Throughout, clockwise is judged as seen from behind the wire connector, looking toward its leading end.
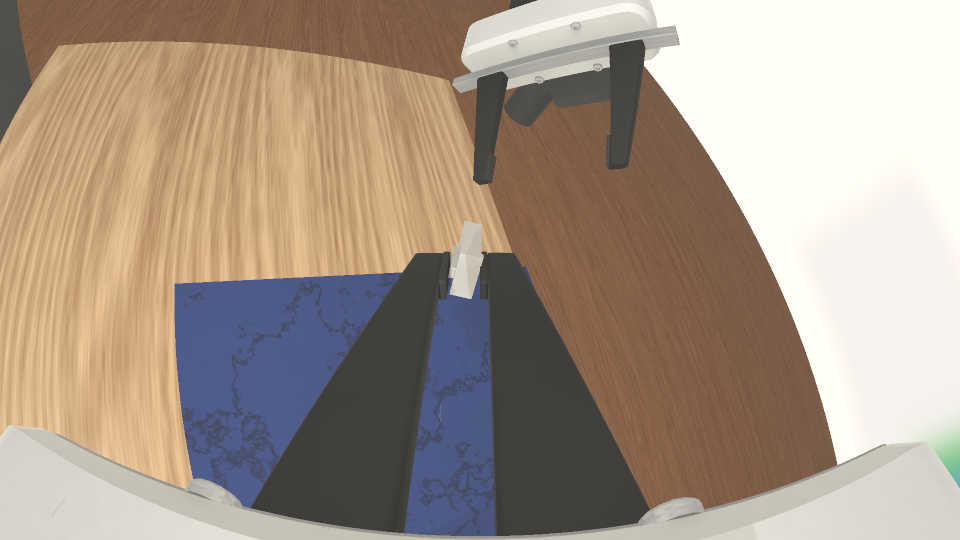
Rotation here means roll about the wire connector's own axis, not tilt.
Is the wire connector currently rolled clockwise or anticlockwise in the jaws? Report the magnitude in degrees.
14.6° clockwise
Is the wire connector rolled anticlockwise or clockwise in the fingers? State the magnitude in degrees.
14.6° clockwise
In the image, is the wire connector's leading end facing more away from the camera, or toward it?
away
